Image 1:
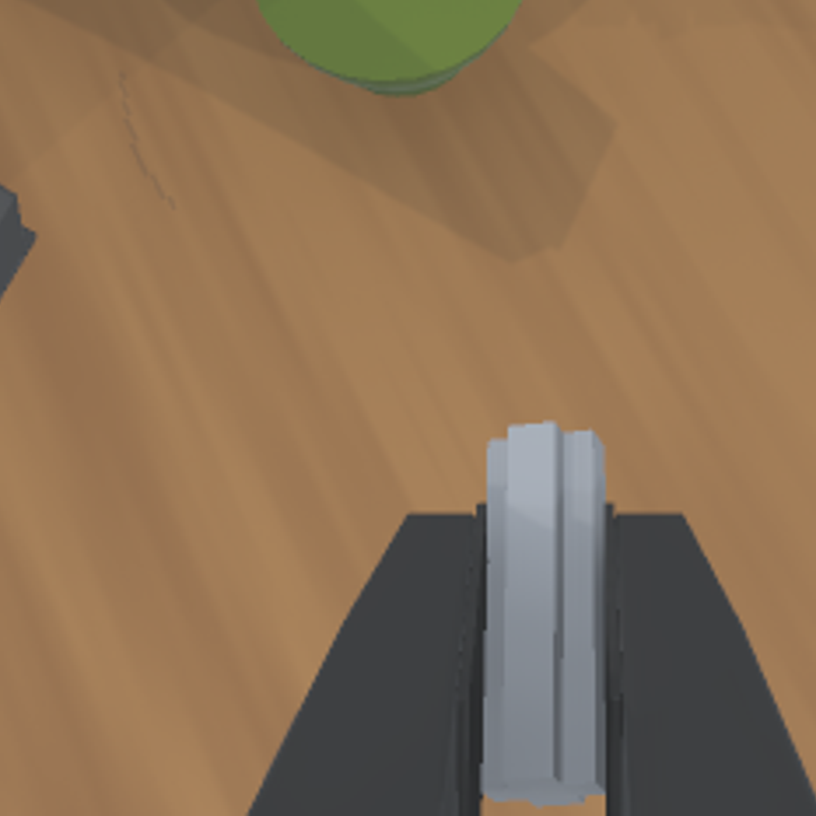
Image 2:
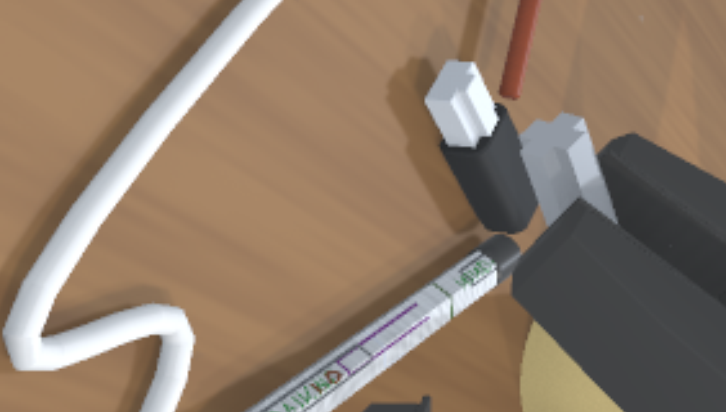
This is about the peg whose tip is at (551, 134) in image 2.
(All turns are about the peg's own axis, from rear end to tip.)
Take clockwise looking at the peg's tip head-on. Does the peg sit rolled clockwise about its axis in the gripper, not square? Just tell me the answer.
Yes
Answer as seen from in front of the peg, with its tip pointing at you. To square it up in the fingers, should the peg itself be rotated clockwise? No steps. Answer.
No
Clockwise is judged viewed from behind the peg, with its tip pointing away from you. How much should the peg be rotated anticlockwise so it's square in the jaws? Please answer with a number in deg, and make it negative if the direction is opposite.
-15
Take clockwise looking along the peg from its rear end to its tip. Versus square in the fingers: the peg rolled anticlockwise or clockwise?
Anticlockwise
